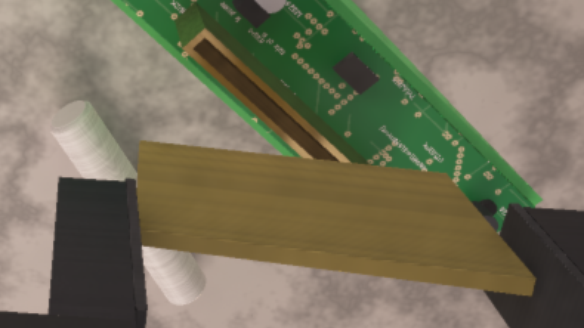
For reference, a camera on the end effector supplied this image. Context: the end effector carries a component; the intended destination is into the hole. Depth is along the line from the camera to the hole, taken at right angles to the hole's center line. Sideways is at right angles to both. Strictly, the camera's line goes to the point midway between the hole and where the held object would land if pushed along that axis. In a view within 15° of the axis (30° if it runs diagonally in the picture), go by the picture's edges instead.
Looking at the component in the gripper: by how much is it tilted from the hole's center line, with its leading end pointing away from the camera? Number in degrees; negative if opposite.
9

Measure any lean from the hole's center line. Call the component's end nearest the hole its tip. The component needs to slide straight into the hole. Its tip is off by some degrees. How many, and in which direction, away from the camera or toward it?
9 degrees, away from the camera.

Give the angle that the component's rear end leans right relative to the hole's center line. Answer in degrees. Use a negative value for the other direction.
-1

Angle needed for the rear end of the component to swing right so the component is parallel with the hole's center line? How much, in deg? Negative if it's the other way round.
1

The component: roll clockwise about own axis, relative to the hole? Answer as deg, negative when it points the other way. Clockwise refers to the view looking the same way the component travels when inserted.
-41

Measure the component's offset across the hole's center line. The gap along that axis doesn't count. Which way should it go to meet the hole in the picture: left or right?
Right

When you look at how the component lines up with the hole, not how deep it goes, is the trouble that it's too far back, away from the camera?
Yes

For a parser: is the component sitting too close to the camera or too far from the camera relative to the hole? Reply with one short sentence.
It is too far from the camera.
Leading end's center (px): (287, 162)
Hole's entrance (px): (299, 135)
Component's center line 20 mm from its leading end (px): (306, 209)
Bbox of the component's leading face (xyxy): [138, 139, 446, 186]
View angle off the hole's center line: 35°
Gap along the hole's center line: 5.5 mm
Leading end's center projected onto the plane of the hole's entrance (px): (281, 148)
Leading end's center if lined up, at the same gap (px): (306, 148)
